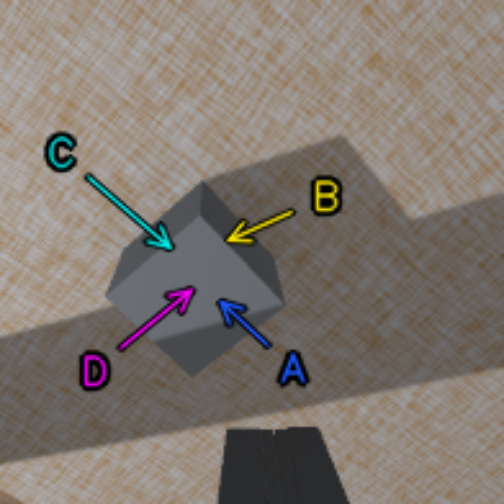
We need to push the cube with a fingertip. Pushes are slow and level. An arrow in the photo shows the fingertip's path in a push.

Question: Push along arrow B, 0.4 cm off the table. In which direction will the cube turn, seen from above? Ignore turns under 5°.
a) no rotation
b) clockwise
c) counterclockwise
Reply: a

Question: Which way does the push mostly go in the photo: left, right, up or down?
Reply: left

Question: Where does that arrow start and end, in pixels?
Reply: From (292, 212) to (229, 240)
